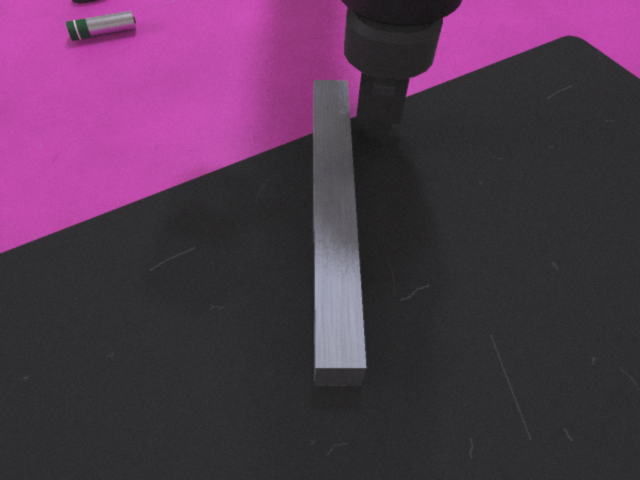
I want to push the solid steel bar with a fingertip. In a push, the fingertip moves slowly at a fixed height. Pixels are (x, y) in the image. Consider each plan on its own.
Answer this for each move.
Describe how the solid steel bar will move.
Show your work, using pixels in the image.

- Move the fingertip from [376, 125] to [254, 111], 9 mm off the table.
Center of mass: [333, 208]
Looking along the push, its line passes 77 mm right of the center of mass.
Pushing on the right turns it counterclockwise.
Answer: It slides, and turns counterclockwise by about 35° (seen from above).

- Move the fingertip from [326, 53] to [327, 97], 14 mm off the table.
Center of mass: [333, 208]
Looking along the push, its line passes 2 mm right of the center of mass.
That leaves almost no lever to turn it.
Answer: It slides along with almost no turn.

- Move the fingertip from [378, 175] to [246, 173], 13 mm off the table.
Center of mass: [333, 208]
Looking along the push, its line passes 25 mm right of the center of mass.
Pushing on the right turns it counterclockwise.
Answer: It slides, and turns counterclockwise by about 40° (seen from above).
